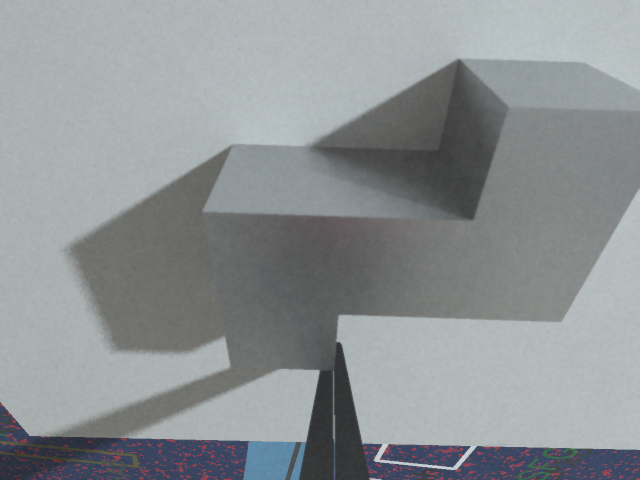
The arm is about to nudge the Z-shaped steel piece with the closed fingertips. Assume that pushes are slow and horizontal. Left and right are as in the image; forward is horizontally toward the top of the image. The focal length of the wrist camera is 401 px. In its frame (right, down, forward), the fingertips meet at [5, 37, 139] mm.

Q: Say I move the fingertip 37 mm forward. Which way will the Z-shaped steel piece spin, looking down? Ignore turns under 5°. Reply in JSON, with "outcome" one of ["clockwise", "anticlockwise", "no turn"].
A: {"outcome": "clockwise"}

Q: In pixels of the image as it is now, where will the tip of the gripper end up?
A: [334, 266]

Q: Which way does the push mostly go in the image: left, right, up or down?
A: up

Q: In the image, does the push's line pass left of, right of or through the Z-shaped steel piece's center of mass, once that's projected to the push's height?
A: Left of it
